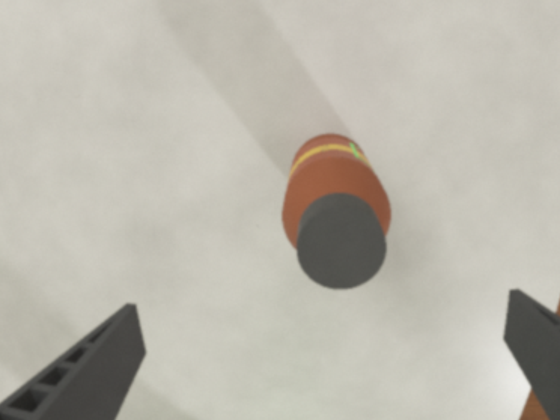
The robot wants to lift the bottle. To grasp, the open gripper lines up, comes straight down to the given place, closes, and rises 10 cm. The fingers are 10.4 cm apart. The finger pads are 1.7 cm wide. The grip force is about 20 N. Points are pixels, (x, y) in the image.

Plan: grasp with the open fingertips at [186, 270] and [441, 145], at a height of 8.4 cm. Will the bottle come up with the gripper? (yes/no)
yes
